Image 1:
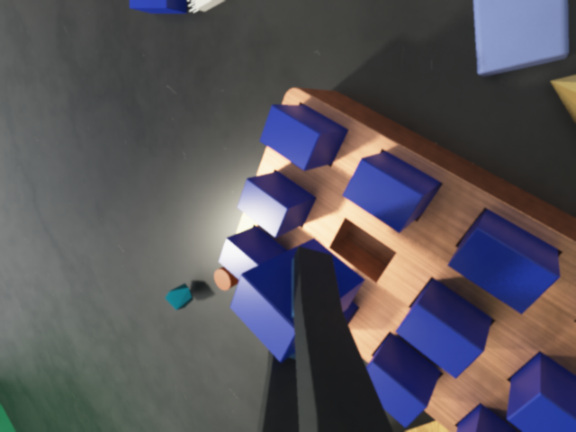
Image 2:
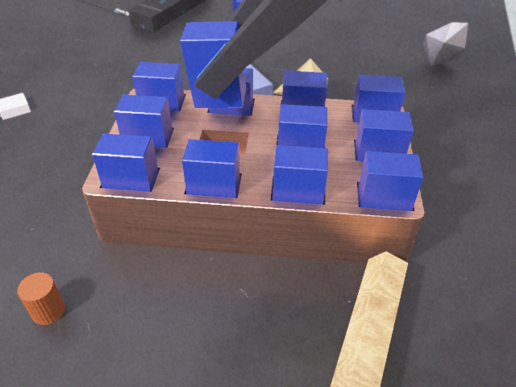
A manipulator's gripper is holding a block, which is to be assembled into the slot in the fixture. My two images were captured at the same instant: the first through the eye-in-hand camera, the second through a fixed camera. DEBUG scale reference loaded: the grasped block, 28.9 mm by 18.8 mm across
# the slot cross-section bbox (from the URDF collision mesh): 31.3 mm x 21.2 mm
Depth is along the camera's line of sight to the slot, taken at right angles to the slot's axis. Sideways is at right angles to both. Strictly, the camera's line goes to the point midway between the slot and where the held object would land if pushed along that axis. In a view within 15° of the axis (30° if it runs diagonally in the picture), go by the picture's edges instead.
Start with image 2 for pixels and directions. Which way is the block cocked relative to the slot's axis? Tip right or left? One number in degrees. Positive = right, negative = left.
+5.2
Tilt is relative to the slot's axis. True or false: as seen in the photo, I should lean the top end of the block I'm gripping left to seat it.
False
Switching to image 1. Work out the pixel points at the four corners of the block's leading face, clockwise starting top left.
(315, 239), (364, 279), (347, 306), (302, 266)
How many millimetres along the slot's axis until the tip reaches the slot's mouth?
32.5 mm
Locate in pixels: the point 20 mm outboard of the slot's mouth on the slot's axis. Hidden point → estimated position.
(343, 263)
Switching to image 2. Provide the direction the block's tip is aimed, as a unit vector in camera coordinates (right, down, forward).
[0.08, 0.67, 0.74]
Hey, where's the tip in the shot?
(220, 98)
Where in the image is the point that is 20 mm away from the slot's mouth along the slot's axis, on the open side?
(221, 115)
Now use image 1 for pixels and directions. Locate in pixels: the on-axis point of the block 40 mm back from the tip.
(270, 311)
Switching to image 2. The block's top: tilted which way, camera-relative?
Toward the camera.
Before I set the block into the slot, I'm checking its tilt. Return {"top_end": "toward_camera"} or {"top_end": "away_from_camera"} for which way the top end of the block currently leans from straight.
{"top_end": "toward_camera"}
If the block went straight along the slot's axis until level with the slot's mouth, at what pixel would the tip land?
(223, 140)
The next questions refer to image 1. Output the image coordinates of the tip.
(331, 272)
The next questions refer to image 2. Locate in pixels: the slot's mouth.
(223, 141)
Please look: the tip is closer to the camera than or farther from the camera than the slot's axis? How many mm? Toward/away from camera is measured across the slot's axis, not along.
Farther, 0.2 mm
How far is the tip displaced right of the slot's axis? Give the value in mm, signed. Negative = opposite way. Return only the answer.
-0.1
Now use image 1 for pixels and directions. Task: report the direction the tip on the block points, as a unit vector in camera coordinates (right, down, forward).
[0.65, -0.24, 0.72]
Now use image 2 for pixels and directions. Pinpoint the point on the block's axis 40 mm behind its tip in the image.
(211, 39)
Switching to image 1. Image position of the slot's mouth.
(360, 250)
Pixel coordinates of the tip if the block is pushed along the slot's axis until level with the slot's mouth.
(360, 249)
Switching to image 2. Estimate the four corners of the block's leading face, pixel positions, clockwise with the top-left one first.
(200, 90), (245, 89), (242, 107), (195, 108)
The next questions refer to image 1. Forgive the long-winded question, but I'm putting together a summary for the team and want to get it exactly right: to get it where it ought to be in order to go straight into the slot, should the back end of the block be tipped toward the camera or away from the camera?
Toward
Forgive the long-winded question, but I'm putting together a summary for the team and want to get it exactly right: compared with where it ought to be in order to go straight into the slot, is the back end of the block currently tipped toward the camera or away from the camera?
Away
